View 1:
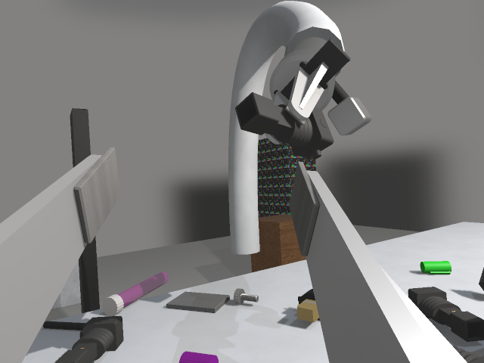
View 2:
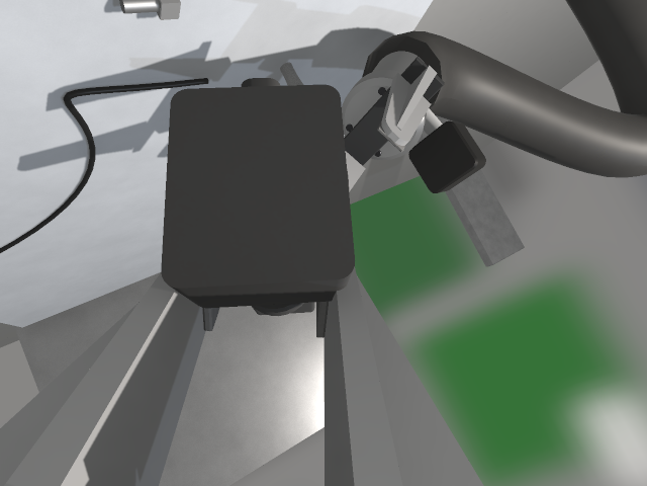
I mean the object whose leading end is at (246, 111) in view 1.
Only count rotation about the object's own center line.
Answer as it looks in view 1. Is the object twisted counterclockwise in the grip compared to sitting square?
No
